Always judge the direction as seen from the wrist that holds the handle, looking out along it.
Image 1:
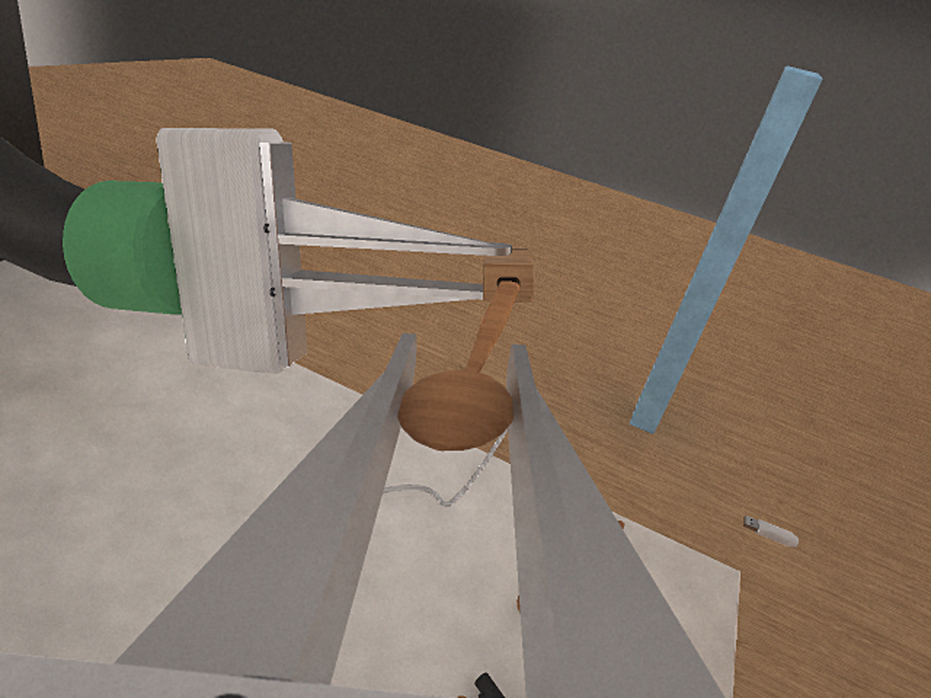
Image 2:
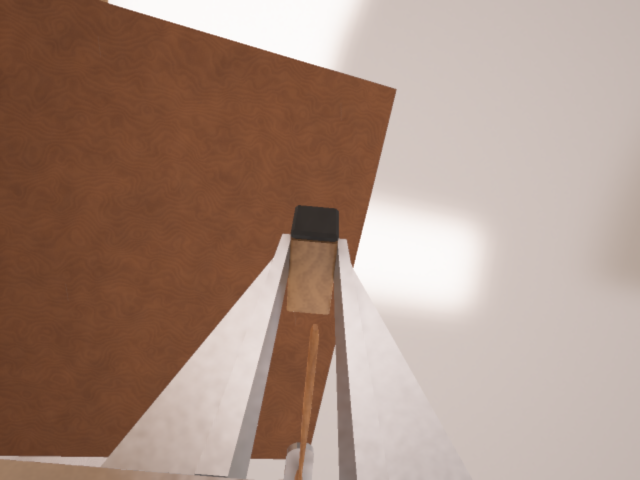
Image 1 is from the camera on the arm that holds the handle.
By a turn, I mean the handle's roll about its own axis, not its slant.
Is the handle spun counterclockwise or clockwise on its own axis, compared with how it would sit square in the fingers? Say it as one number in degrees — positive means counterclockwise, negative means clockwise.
0
